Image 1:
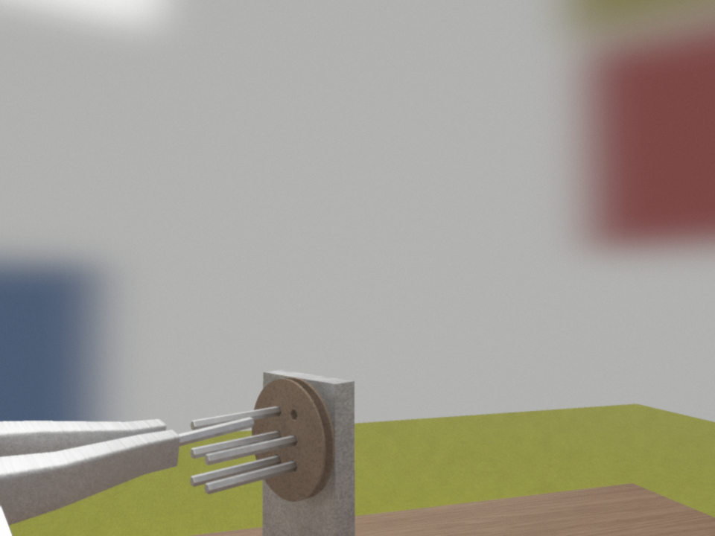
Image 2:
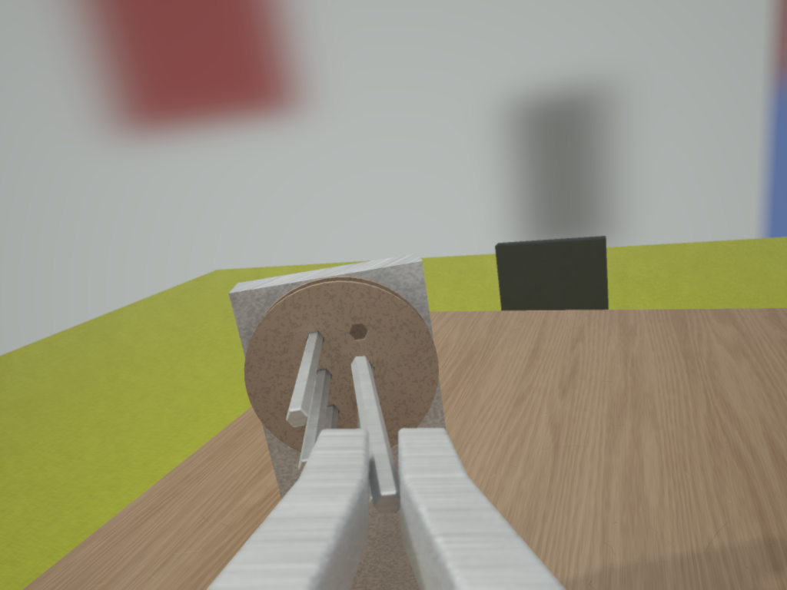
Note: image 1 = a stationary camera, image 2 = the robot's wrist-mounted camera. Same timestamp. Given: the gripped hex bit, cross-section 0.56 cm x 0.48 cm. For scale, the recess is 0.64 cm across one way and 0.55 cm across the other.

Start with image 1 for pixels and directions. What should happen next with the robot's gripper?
Tilt the gripped hex bit's rear end 3 degrees up in the image and 4 degrees away from the camera, pivoting on its tip. Roll it 9 degrees counterclockwise, as seen from its rear end. Shift the gripped hex bit 0.7 mm away from the camera. Then slide it straight in.
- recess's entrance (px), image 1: (293, 414)
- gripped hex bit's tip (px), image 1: (251, 422)
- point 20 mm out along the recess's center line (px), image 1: (263, 420)
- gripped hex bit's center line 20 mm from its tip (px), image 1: (219, 430)
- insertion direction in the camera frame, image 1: [0.73, 0.03, 0.69]
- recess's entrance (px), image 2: (358, 332)
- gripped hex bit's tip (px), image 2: (360, 363)
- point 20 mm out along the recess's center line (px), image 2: (358, 354)
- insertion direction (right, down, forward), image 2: [-0.07, -0.27, 0.96]
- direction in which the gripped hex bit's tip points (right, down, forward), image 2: [-0.15, -0.29, 0.95]
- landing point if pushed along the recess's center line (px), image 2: (360, 330)
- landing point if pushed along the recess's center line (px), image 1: (294, 414)
